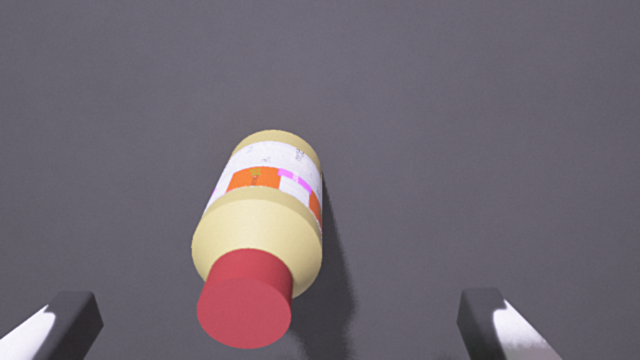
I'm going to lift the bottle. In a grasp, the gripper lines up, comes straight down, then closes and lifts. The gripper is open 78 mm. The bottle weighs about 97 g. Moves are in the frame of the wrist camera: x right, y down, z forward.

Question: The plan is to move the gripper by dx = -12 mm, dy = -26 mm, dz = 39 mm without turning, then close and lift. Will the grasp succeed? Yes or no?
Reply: No
